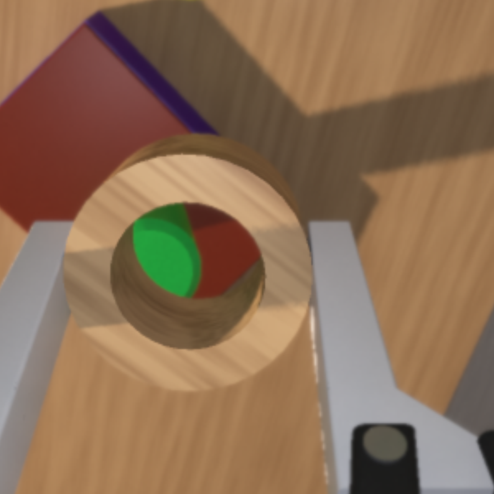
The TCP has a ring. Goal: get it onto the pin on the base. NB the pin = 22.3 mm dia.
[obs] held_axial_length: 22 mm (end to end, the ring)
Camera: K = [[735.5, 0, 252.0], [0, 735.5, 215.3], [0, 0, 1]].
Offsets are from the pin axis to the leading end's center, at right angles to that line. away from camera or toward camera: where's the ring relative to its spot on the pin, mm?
toward camera, 11 mm
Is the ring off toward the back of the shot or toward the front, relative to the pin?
Toward the front
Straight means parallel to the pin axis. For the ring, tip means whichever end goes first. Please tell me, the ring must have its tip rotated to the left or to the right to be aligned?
To the left.
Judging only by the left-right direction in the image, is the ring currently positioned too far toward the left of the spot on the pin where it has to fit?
No
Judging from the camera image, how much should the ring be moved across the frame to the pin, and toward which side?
11 mm toward the left
